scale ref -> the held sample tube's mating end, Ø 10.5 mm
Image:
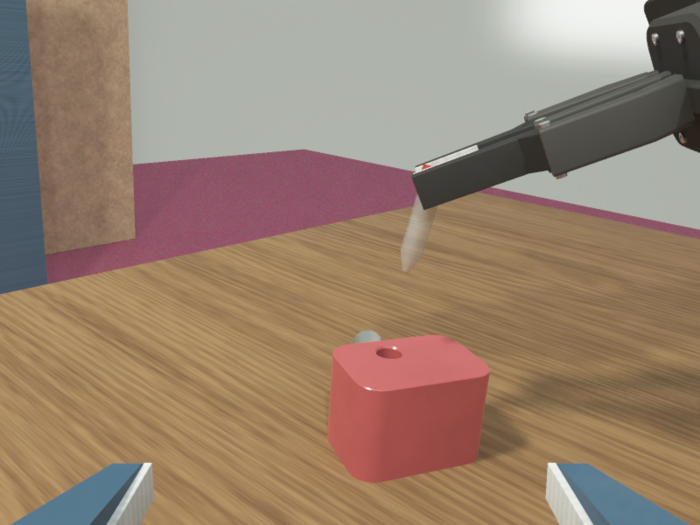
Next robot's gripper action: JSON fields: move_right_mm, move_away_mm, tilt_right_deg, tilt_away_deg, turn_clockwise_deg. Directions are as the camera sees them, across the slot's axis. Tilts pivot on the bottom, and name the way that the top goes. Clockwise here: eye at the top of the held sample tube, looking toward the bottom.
{"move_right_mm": -4.0, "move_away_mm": -3.4, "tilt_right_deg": -11, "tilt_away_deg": -11, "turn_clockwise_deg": 0}
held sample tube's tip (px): (405, 271)
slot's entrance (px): (389, 352)
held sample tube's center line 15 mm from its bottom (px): (415, 240)
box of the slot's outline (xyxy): [376, 346, 402, 358]
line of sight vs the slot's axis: 64.9°
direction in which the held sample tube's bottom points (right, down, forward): [-0.28, 0.95, 0.13]
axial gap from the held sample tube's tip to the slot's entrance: 39 mm
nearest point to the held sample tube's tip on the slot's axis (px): (396, 273)
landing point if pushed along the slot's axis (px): (397, 350)
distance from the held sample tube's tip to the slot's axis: 5 mm
